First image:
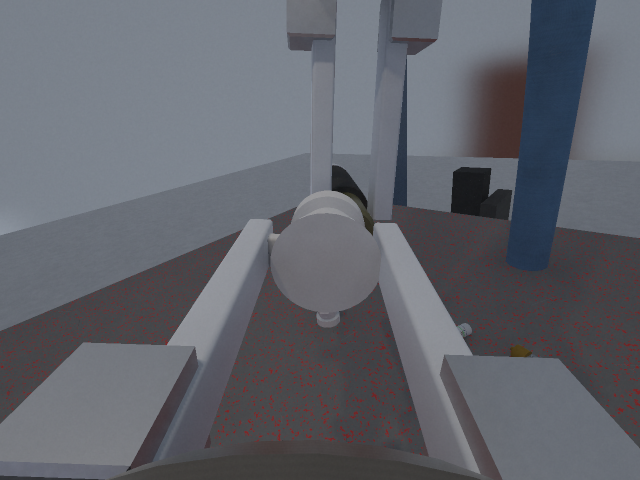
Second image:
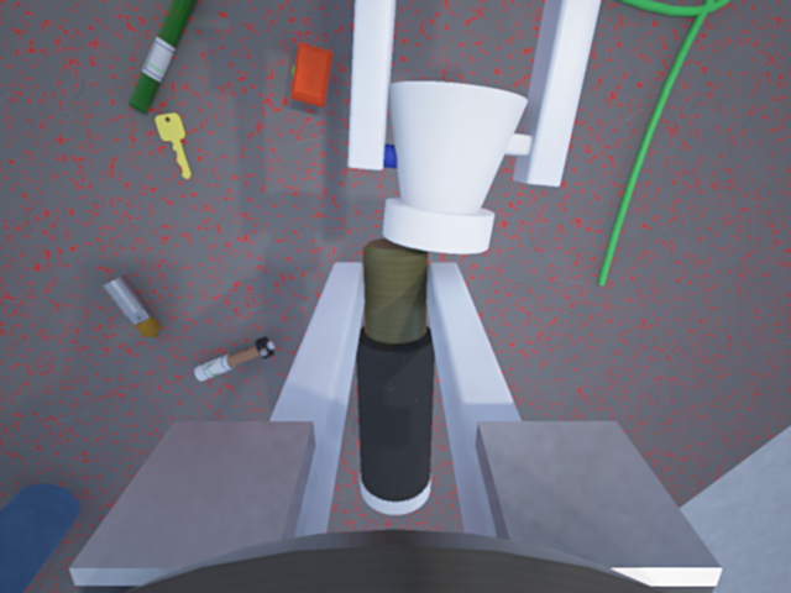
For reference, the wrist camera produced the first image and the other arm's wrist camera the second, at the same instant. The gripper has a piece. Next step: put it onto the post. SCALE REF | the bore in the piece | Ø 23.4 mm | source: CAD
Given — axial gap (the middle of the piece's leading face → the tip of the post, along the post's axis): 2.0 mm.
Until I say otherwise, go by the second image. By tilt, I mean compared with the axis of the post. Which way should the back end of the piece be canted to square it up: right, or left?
It should be canted left.
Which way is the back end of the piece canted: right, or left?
It's canted right.
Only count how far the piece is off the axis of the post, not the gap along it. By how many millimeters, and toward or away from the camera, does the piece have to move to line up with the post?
3.2 mm away from the camera.
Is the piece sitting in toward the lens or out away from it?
in
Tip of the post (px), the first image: (353, 230)
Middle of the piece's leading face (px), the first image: (328, 225)
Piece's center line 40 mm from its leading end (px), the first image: (325, 262)
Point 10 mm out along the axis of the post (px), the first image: (356, 238)
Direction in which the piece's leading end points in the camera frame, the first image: [0.04, -0.39, 0.92]
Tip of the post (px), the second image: (395, 243)
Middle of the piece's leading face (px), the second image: (434, 239)
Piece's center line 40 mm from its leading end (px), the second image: (454, 105)
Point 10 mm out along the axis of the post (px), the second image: (395, 213)
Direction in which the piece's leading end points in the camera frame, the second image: [-0.11, 0.93, 0.34]
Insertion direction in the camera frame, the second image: [0.00, 0.94, 0.34]
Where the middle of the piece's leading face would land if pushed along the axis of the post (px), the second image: (434, 245)
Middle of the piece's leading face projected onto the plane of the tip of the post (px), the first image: (327, 223)
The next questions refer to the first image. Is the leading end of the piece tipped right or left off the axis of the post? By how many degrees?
Right, 5.9°
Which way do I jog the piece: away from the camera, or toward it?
away
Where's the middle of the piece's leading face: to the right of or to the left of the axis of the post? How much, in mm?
Left, 10.7 mm
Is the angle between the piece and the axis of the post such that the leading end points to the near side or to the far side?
Far side
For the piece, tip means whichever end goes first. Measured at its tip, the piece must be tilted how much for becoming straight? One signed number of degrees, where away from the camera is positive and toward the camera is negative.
-2.4°
